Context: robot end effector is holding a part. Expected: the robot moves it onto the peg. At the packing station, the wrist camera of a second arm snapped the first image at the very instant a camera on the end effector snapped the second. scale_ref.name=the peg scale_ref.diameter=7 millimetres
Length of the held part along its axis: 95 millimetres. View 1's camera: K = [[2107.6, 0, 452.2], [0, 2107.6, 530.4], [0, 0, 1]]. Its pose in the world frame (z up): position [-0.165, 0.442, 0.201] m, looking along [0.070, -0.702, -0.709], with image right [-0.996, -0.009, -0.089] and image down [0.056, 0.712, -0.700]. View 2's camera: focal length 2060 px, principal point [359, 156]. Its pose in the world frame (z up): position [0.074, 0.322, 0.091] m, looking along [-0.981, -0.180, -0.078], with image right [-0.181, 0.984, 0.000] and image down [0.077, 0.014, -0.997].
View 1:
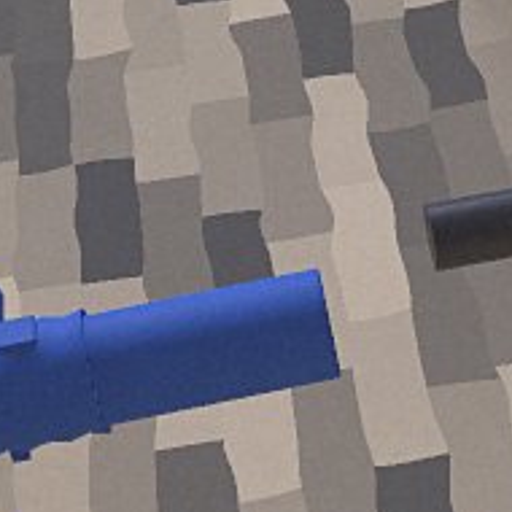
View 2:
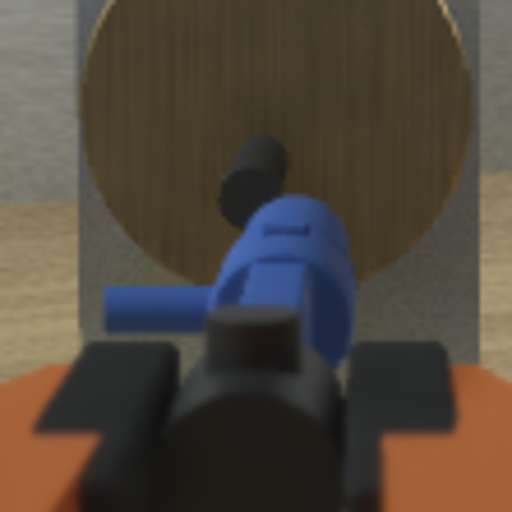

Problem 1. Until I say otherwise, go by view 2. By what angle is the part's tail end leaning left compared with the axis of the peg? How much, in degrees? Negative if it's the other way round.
1.0
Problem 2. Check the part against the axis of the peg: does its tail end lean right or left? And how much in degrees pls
left, 1.0°
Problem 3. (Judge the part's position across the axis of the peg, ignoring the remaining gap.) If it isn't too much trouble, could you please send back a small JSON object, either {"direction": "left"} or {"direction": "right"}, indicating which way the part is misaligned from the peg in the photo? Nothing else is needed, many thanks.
{"direction": "right"}
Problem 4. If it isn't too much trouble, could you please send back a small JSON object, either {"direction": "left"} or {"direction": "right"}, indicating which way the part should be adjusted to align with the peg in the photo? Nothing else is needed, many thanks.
{"direction": "left"}
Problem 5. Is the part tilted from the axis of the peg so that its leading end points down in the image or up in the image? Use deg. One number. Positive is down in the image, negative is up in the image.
-1.8
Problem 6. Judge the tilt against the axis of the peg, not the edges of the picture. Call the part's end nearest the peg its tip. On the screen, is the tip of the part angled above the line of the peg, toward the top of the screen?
Yes
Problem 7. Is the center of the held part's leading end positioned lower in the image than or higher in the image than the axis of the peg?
lower
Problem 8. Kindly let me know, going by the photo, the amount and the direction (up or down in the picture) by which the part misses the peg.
Down, 4.1 mm
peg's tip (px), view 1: [430, 238]
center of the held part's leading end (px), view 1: [330, 322]
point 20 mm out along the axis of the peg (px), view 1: [239, 274]
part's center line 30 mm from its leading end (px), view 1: [41, 382]
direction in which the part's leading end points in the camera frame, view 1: [0.98, -0.21, 0.04]
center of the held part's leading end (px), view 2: [295, 248]
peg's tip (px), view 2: [248, 199]
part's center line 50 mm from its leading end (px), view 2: [277, 341]
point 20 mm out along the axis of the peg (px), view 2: [241, 219]
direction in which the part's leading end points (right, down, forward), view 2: [0.00, -0.11, 0.99]
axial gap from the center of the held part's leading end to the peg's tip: 11.8 mm
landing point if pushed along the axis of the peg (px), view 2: [297, 235]
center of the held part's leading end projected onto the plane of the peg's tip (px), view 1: [443, 300]
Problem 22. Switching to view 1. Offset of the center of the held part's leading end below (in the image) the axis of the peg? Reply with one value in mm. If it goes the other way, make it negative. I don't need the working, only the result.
6.5
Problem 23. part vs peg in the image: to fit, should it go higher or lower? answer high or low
high
